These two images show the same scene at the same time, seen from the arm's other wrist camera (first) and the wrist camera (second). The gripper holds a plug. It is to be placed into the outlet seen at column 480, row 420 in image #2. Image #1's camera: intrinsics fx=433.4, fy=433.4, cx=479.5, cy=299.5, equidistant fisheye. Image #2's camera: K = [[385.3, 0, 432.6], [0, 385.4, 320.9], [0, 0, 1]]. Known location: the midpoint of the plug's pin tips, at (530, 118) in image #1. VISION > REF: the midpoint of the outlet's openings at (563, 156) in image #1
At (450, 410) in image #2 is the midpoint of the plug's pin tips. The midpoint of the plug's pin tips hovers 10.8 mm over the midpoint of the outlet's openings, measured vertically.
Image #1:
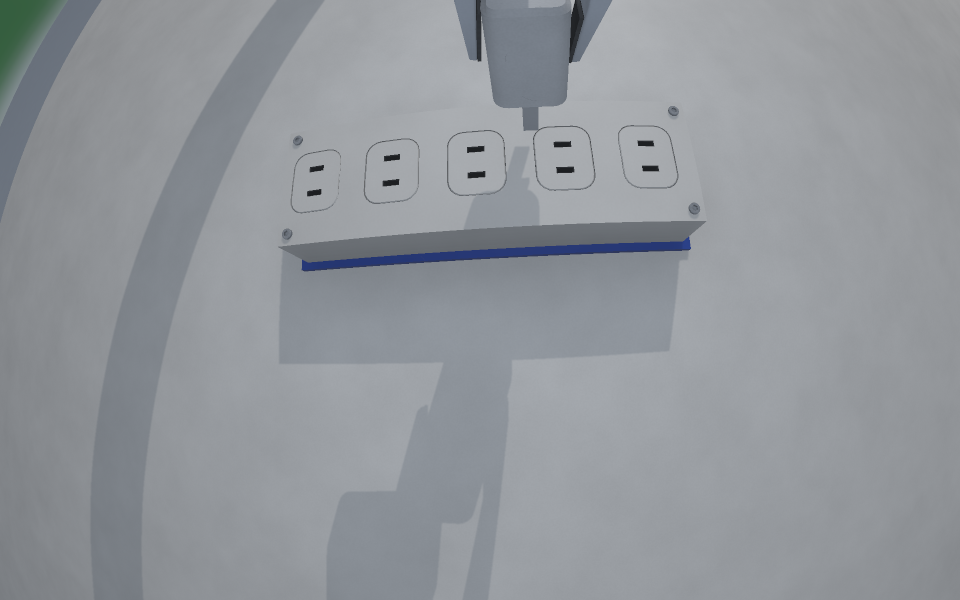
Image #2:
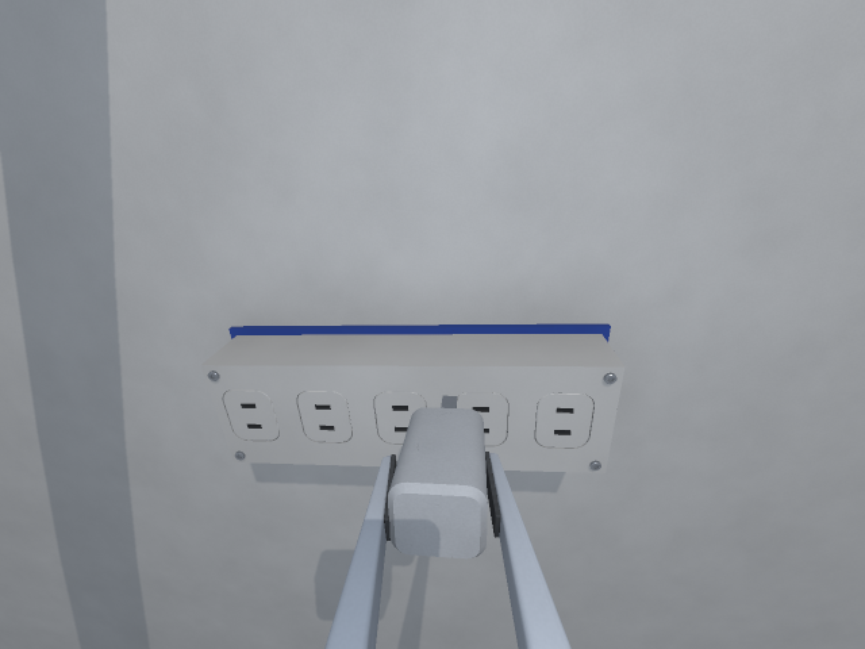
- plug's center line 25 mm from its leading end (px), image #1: (528, 76)
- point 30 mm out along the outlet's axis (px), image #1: (569, 120)
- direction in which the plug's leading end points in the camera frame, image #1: [0.12, 0.29, 0.95]
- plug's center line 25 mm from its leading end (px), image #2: (446, 443)
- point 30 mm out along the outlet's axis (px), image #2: (482, 468)
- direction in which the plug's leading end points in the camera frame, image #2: [0.10, -0.28, 0.96]
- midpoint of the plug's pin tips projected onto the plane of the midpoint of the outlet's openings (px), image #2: (451, 395)
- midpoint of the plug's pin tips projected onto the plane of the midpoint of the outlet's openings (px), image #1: (530, 131)
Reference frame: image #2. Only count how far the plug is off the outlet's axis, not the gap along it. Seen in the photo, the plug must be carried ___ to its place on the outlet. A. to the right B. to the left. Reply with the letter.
A
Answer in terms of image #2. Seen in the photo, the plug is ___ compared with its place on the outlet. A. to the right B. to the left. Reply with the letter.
B
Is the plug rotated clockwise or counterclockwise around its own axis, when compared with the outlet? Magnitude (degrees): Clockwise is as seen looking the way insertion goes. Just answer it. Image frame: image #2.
1° clockwise
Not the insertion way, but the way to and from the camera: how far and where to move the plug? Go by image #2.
14 mm farther from the camera
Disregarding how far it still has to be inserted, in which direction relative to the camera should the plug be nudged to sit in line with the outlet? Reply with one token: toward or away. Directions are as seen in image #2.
away
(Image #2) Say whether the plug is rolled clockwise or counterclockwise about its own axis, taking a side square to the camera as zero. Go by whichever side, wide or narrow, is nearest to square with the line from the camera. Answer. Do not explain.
counterclockwise
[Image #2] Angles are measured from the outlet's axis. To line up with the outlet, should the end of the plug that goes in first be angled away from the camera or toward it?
toward
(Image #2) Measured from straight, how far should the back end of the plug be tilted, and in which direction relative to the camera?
8°, away from the camera
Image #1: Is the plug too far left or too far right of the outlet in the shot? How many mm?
Left, 16 mm
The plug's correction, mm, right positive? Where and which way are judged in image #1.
16 mm
